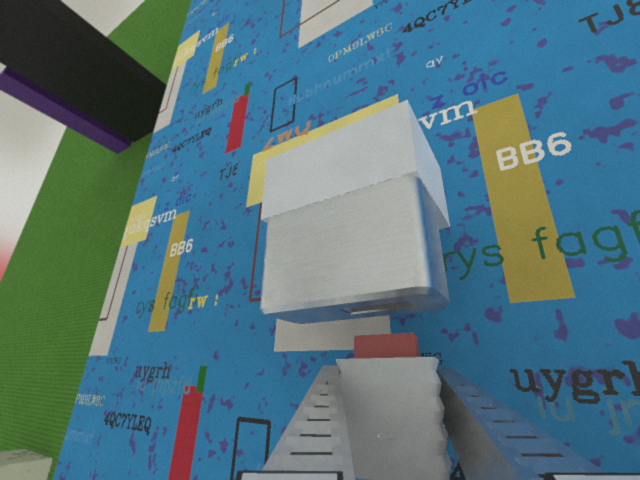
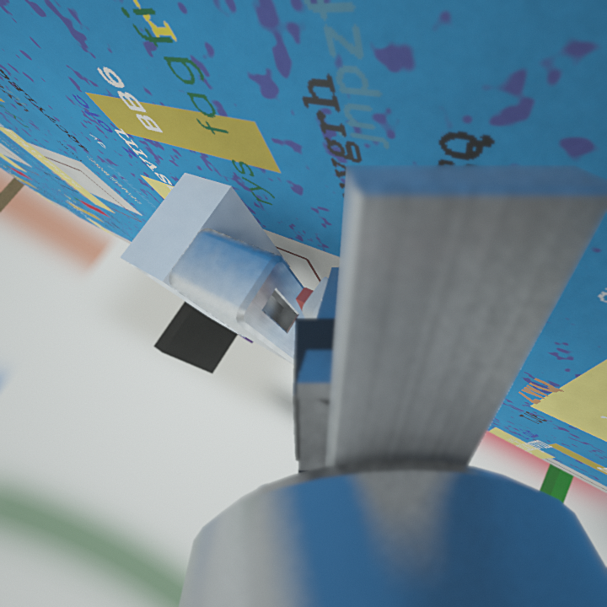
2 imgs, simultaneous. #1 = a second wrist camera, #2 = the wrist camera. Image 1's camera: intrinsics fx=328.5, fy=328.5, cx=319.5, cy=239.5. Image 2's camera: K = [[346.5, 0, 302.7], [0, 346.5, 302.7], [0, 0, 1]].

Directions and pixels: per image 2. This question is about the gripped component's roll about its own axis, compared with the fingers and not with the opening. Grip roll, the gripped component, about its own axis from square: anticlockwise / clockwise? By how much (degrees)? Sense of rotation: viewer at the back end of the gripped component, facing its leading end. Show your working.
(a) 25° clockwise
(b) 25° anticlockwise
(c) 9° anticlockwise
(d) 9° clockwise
Across its leading end, its midline runs from (302, 312) to (310, 301)
Square in the fingers, that would run from (302, 310) to (310, 303)
So it's rolled about 25° anticlockwise
Answer: b
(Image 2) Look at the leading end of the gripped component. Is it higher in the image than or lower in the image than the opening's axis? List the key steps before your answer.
Leading end at (306, 307), opening at (282, 312)
Gap along the axis ≈ 7.1 mm
Pushed straight in, it lands at (290, 299)
Its miss has a component of 15.2 px toward the top of the picture
Scale that way ≈ 2.88 px/mm
Offset = 15.2 / 2.88 = 5.3 mm
Answer: Higher
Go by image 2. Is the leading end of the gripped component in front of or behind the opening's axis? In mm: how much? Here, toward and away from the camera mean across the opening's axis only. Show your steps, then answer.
Image 2: leading end at (306, 307), opening at (282, 312)
Image 1: leading end at (385, 335), opening at (376, 308)
Let g be the gap along the axis, d the offset away from image 2's camera, and s the offset downward in image 2
s ≈ -5.3 mm
In image 2 it looks 6.6 mm out along the axis: 0.85 g + 0.53 d + 0.01 s = 6.6
In image 1 it looks 1.9 mm across the axis (right is positive): -0.83 d - 0.56 s = 1.9
Solving: g = 7.0 mm, d = 1.3 mm
Answer: 1.3 mm behind
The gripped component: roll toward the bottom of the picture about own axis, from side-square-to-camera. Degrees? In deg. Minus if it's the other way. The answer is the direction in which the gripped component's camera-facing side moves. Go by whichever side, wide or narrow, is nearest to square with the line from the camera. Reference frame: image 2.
-21
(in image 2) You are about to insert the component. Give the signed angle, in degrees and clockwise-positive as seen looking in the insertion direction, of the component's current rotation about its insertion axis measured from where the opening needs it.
+8°
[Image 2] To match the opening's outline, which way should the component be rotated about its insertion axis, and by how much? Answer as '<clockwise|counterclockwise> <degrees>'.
counterclockwise 8
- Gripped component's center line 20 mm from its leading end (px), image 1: (390, 409)
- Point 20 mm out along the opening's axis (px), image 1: (381, 381)
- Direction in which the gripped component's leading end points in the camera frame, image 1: [0.01, -0.91, 0.41]
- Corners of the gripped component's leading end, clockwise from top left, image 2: (303, 287), (316, 314), (309, 325), (295, 298)
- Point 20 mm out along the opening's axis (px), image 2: (330, 336)
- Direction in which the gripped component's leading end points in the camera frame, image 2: [-0.79, -0.36, 0.49]
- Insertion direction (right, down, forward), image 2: [-0.79, -0.36, 0.49]
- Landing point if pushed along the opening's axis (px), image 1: (383, 311)
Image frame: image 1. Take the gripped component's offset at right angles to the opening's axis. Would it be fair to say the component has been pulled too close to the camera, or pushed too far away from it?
pushed
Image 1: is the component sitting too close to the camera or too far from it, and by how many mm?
too far from the camera, 5.1 mm
